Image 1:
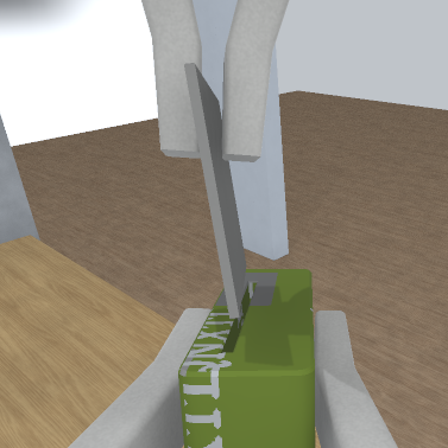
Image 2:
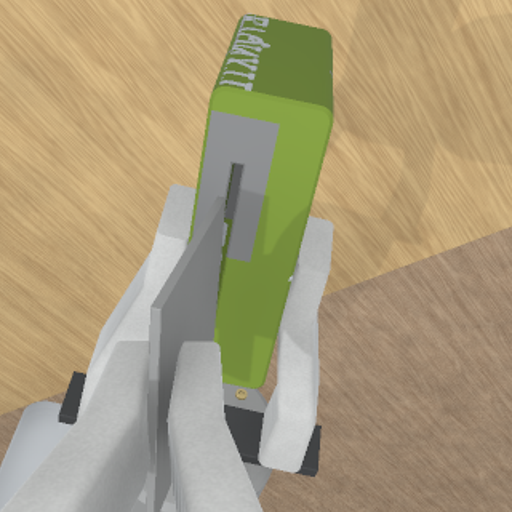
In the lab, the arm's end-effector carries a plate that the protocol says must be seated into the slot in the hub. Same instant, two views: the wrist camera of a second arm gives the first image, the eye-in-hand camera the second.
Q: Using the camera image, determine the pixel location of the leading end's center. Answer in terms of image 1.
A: x=239, y=287
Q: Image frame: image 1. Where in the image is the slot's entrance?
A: x=242, y=309
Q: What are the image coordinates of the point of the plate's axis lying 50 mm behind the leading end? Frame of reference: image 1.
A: x=205, y=89
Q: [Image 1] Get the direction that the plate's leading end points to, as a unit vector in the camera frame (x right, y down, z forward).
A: [0.13, 0.96, 0.24]
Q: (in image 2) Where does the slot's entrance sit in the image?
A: x=218, y=267
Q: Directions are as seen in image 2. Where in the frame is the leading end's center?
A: x=213, y=301
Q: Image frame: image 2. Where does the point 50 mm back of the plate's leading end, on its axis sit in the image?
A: x=153, y=427
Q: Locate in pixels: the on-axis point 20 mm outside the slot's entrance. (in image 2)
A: x=208, y=312
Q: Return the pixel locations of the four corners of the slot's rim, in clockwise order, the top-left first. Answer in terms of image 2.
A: x=232, y=163, x=243, y=166, x=207, y=353, x=198, y=351
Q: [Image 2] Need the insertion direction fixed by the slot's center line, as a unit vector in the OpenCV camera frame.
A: [0.10, -0.60, 0.79]
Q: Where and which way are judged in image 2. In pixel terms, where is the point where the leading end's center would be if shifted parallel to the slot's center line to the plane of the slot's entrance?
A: x=217, y=284
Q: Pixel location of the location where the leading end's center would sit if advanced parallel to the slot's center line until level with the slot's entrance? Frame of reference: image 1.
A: x=241, y=315
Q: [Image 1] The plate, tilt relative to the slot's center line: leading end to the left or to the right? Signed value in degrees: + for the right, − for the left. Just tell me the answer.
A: 7
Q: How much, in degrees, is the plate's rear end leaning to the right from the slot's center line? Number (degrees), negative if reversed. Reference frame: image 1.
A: -7
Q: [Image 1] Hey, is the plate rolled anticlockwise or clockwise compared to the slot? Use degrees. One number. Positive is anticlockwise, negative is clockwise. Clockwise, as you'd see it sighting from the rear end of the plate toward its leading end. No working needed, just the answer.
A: 5
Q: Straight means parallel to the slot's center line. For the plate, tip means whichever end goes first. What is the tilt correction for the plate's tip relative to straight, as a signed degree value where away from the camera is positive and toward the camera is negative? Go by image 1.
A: +3°
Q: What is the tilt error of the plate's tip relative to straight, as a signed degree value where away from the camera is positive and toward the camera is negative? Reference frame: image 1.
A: -3°
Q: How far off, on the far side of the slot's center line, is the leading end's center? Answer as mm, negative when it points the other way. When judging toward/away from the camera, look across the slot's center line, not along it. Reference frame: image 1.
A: -5
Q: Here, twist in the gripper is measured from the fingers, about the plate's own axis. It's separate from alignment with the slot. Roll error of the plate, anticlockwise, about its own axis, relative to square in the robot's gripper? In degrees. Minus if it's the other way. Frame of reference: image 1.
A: -5
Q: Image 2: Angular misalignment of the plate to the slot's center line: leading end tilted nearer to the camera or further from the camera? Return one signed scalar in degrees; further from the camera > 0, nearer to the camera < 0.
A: 2
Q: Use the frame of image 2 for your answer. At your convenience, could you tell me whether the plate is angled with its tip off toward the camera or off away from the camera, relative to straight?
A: Away
